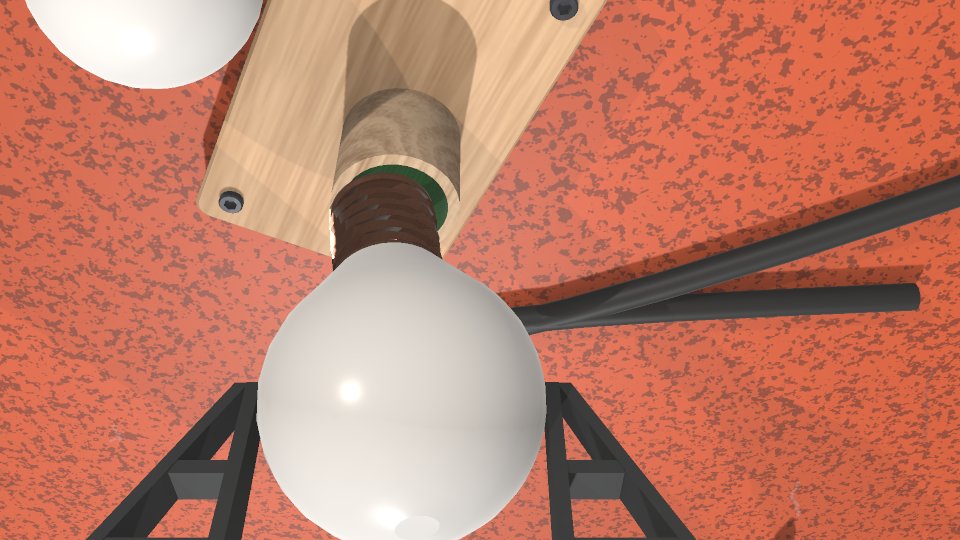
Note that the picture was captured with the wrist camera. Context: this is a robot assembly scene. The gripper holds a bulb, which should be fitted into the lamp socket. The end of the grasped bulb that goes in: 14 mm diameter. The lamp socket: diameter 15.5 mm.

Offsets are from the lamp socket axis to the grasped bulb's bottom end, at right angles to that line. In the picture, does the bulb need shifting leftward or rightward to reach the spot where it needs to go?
It needs shifting rightward.
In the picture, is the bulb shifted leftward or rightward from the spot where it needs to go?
It's shifted leftward.
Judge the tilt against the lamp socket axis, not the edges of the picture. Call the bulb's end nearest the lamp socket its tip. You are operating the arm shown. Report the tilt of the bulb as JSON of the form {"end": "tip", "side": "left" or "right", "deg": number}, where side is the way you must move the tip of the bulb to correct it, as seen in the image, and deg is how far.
{"end": "tip", "side": "right", "deg": 8}
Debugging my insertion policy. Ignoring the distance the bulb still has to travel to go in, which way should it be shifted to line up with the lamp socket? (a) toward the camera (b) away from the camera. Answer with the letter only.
b
